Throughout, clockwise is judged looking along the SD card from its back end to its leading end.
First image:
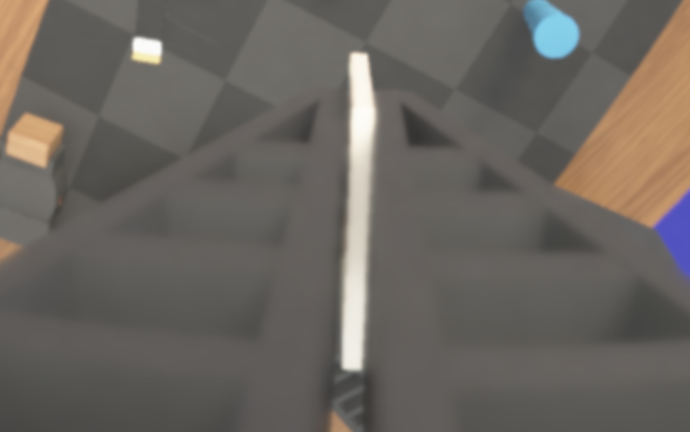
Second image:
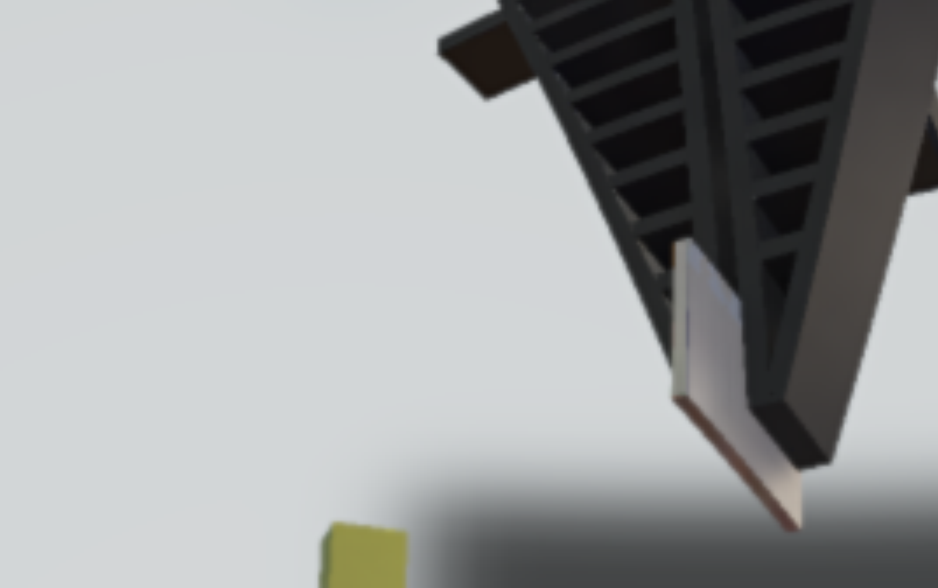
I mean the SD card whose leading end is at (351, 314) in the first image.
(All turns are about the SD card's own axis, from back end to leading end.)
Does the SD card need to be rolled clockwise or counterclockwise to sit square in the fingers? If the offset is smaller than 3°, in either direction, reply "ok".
ok

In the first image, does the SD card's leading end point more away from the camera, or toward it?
Away

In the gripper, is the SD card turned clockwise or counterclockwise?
Counterclockwise
